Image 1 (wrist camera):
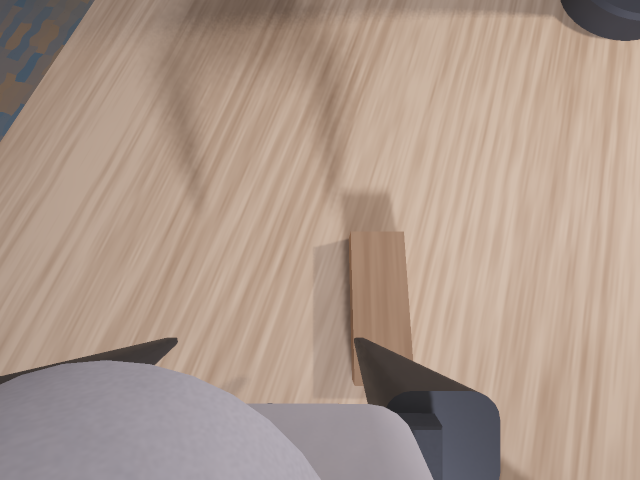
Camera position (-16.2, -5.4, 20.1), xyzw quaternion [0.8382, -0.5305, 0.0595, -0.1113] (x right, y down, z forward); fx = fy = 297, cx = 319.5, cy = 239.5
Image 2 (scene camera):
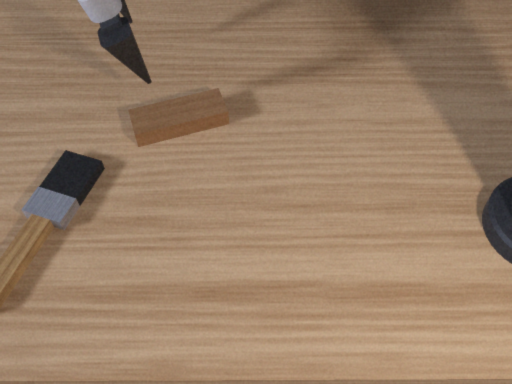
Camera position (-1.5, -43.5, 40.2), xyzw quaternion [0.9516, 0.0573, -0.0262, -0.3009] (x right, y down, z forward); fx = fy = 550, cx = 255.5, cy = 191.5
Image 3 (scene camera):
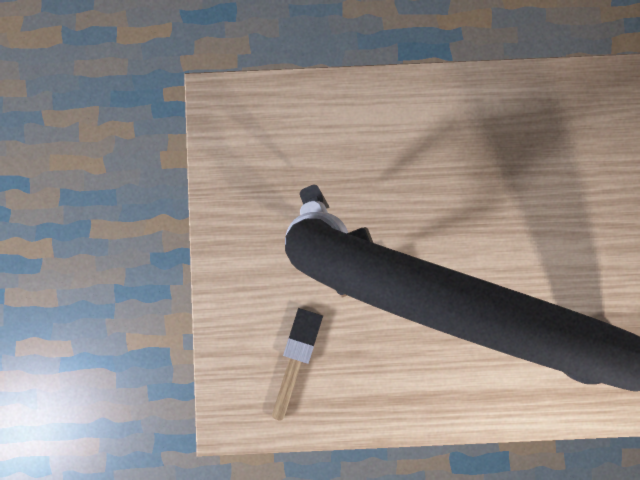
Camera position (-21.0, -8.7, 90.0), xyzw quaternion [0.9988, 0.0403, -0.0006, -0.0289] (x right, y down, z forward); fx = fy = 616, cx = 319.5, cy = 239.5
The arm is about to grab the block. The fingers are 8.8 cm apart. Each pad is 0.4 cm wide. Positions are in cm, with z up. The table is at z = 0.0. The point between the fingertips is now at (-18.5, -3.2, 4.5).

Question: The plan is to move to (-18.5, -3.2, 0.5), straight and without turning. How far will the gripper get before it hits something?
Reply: About 2.8 cm
